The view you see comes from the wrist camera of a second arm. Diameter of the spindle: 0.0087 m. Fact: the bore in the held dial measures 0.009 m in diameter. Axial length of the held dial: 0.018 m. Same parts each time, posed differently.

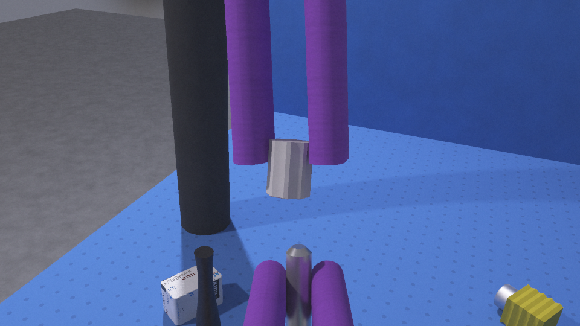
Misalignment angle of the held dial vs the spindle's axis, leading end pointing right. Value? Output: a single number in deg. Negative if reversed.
-4

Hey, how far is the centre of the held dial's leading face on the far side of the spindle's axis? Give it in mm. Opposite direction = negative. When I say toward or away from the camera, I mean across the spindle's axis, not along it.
1

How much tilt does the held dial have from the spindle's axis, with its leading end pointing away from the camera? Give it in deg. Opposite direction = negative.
-1

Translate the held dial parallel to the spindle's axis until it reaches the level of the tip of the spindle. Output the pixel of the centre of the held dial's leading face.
[288, 245]

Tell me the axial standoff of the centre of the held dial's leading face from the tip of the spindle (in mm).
17

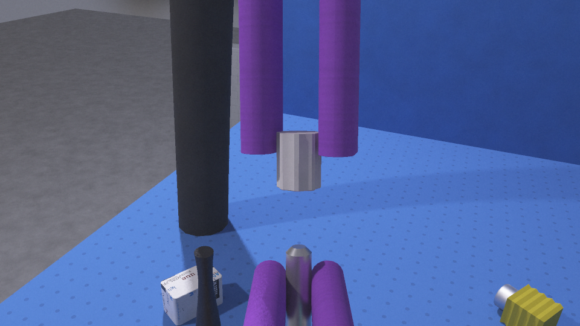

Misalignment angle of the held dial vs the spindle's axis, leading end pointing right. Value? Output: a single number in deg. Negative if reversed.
0

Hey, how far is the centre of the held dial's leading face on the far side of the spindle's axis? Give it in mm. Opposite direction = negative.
0

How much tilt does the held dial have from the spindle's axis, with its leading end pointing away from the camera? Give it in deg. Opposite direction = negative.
0

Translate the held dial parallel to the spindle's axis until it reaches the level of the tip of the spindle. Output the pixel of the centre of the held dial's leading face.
[298, 246]

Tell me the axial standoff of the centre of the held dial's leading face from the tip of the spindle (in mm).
20

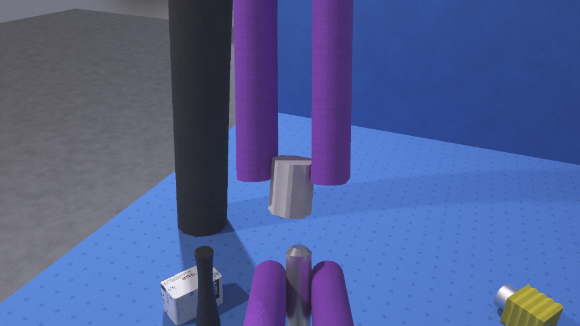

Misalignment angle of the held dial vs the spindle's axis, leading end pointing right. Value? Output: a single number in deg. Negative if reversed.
-5

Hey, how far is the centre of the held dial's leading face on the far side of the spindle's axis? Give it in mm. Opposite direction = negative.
3

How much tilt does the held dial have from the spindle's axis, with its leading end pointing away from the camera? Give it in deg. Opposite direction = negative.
5

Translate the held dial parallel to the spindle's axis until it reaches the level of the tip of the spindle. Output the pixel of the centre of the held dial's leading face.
[289, 243]

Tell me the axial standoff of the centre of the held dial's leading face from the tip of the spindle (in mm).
11
